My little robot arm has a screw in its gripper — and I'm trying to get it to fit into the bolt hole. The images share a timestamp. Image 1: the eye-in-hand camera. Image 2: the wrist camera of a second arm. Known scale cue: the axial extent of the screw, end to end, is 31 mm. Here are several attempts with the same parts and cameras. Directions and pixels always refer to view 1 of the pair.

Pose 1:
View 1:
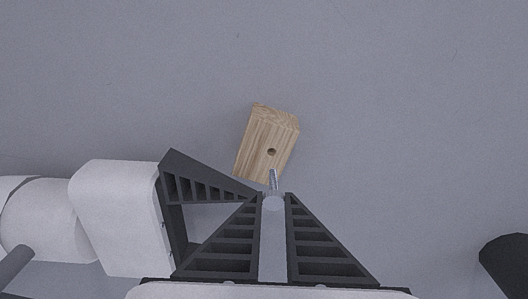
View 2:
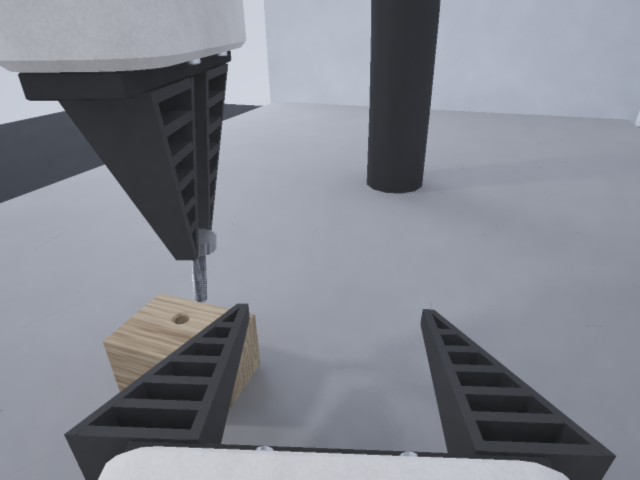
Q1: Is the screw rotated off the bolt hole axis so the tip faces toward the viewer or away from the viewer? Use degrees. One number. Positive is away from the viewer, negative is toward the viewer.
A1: -7

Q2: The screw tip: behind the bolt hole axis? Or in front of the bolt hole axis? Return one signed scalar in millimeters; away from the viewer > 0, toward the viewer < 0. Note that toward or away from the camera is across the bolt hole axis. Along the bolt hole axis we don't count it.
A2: +9.6

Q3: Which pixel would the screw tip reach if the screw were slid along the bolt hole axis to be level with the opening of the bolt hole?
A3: (273, 163)

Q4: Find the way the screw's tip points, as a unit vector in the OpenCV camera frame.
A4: [0.02, -0.59, 0.80]

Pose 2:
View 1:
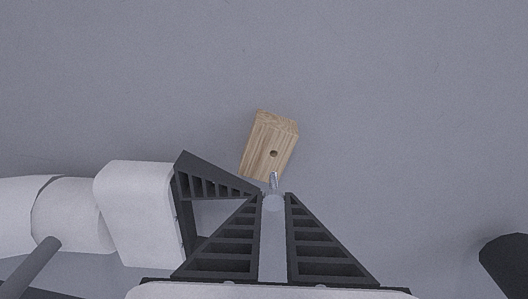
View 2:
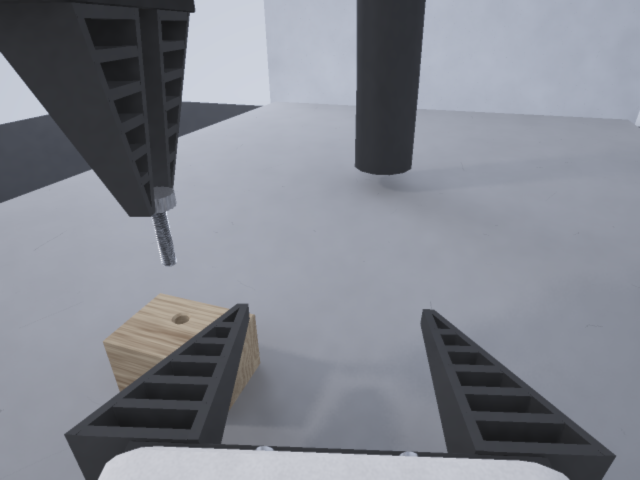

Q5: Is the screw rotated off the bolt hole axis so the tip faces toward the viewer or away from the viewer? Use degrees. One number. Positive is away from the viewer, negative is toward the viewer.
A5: 0

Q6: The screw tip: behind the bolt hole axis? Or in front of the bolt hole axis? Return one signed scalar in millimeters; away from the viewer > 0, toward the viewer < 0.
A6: 0.0

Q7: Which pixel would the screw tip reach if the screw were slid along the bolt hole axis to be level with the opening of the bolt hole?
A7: (273, 154)

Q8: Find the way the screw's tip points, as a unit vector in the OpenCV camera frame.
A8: [0.03, -0.49, 0.87]

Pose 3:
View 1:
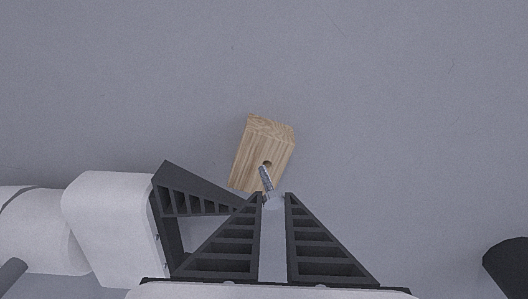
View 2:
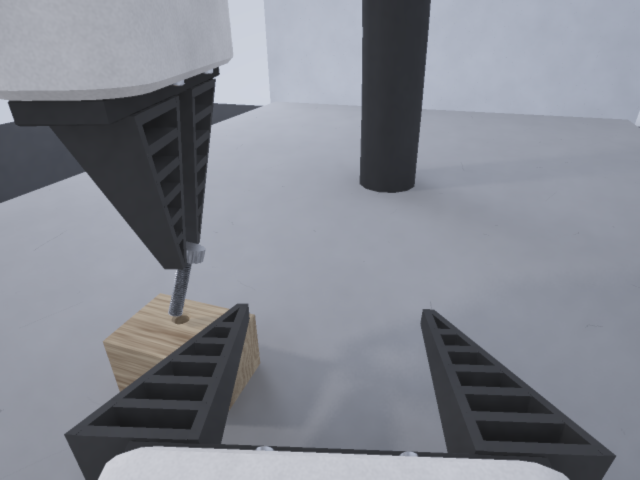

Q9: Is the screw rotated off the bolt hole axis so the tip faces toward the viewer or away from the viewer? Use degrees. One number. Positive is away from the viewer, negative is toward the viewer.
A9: -14

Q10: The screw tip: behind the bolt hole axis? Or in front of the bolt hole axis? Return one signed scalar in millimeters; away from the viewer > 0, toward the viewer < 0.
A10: -0.7

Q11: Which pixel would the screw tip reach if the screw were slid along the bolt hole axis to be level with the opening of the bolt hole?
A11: (262, 163)

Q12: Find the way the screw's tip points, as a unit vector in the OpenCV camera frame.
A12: [-0.26, -0.68, 0.69]

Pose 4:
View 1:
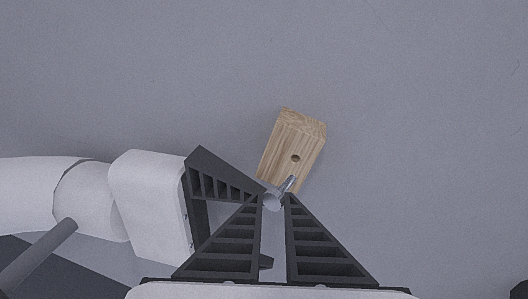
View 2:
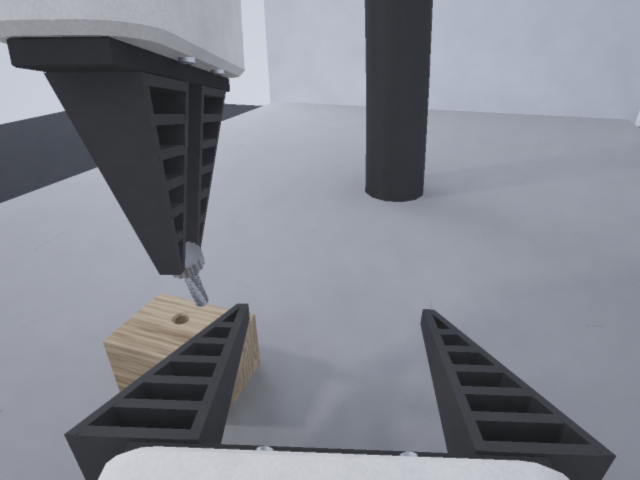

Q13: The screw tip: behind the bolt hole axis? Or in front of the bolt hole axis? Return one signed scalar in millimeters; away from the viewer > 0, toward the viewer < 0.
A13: +10.2

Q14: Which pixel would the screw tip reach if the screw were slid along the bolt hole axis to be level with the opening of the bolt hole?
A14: (294, 171)

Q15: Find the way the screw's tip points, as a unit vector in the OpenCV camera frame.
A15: [0.53, -0.41, 0.74]
